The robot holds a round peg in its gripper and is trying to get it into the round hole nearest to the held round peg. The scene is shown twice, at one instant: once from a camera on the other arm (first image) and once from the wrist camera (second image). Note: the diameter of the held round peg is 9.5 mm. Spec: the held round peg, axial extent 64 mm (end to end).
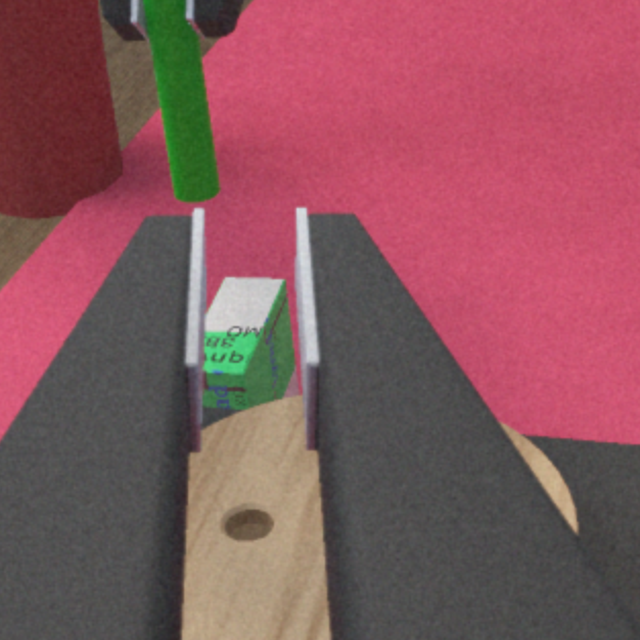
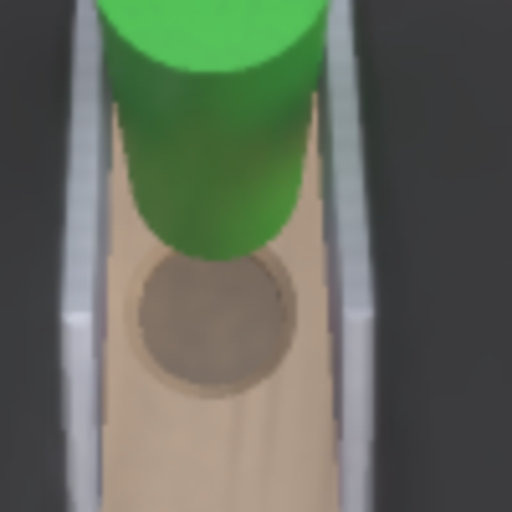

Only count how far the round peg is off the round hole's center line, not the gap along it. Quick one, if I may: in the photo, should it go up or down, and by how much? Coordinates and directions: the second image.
Up, 1 mm
